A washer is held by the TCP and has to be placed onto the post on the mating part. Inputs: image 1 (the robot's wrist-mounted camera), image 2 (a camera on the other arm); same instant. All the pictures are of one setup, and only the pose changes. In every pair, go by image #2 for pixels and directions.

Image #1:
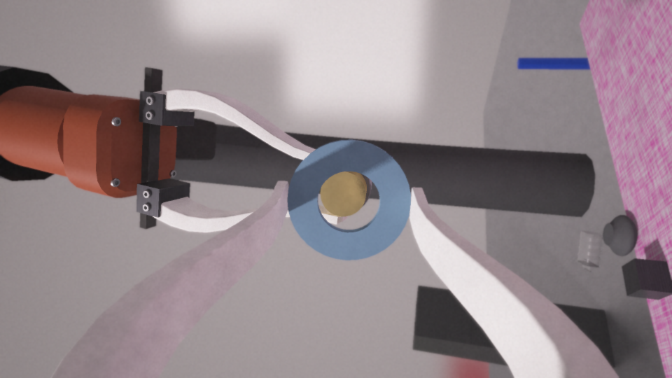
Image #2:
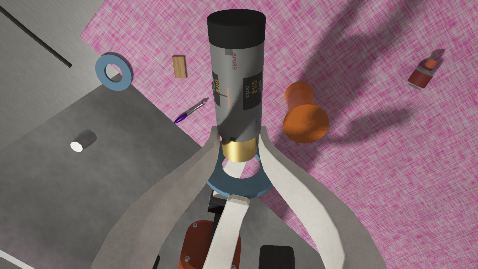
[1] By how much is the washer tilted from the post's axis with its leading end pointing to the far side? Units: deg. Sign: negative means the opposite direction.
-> -4
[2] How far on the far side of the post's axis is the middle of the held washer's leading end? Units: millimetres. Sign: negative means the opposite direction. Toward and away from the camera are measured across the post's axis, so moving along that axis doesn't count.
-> 3.9
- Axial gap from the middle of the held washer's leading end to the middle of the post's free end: 14.6 mm

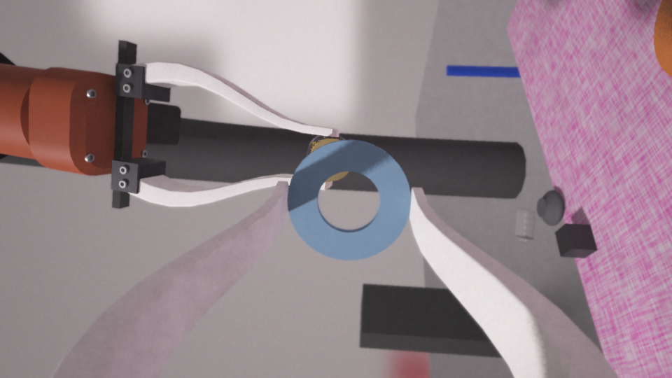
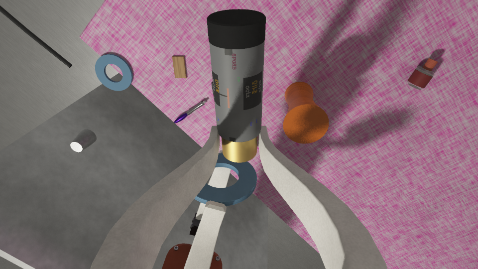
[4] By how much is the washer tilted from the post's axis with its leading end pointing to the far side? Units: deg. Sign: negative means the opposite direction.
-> 5
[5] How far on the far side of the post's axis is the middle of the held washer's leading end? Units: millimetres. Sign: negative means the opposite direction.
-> 9.3
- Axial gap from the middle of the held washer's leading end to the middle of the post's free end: 30.6 mm

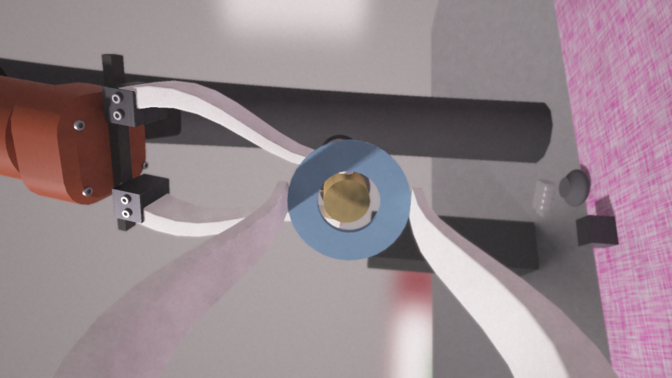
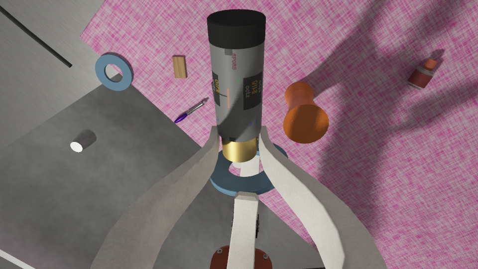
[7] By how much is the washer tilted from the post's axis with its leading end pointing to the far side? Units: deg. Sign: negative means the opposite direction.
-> 6
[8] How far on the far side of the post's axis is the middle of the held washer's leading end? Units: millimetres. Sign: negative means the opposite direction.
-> -0.5
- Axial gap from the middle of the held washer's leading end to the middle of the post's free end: 10.3 mm

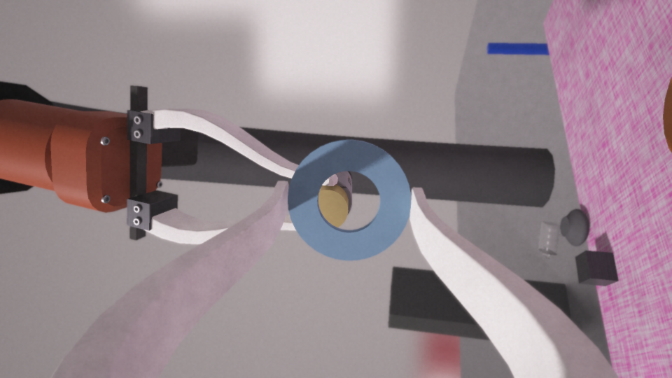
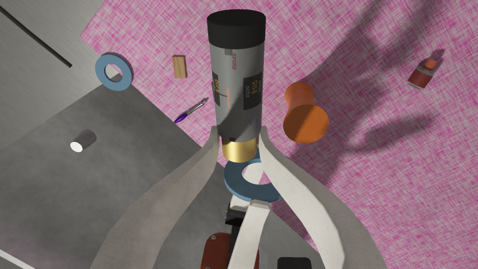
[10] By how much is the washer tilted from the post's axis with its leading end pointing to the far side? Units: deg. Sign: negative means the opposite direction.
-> 2
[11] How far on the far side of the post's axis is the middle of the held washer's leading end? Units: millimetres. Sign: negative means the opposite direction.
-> 10.2
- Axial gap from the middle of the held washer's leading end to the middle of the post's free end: 28.6 mm

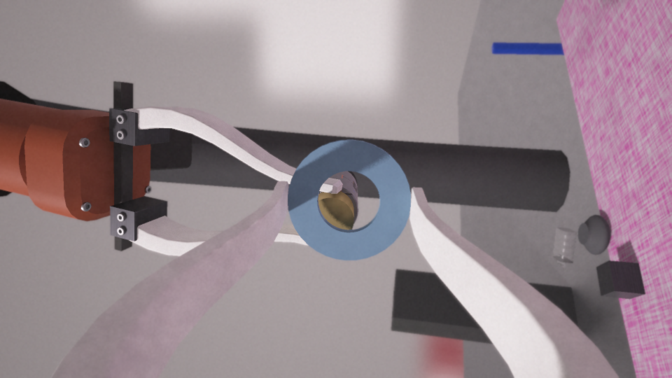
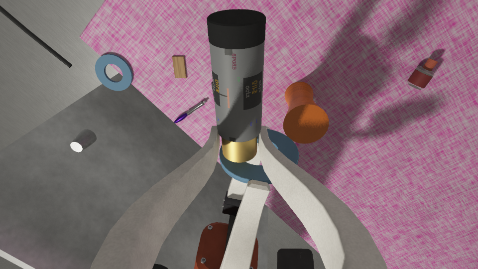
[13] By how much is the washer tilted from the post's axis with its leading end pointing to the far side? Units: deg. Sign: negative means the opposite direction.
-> 1
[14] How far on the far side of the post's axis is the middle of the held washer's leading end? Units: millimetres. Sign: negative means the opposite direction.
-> 7.4
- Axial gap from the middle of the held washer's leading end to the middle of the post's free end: 6.8 mm
